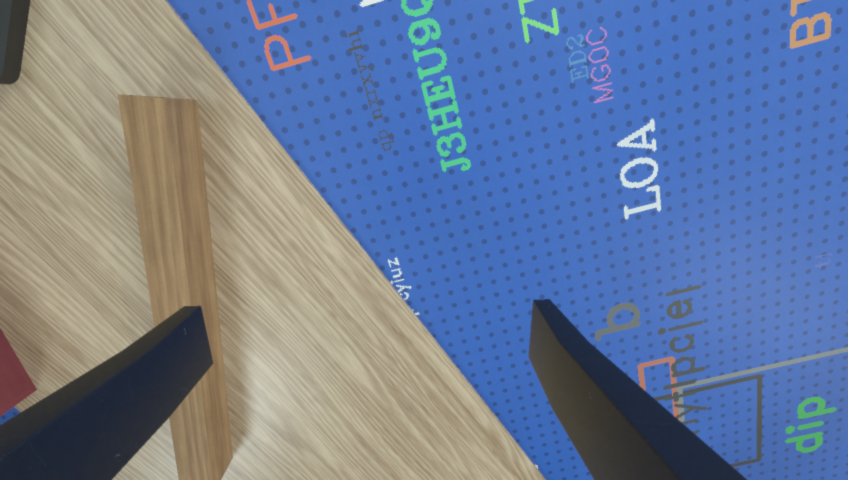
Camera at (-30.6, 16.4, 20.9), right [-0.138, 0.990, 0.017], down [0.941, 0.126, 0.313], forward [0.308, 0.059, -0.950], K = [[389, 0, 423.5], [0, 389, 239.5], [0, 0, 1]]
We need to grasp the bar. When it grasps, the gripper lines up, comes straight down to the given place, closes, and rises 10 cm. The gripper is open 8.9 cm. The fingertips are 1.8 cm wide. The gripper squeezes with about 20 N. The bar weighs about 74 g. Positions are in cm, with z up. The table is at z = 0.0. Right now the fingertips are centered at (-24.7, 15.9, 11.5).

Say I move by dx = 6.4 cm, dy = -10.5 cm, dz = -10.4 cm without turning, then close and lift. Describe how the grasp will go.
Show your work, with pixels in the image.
Open fingertips: (114, 311) and (273, 308)
Their height above the table: 1.1 cm
Way in: clear.
The fingers overlap it by 1.5 cm from their tips.
Width at the pads: 2.1 cm
Once gripped, the pads press on it head-on.
Weight: about 74 g
Center of mass: (188, 316), 0.3 cm horizontally from the middle of where it's gripped
The pads can hold that.
Answer: It's held firmly, and lifts cleanly.
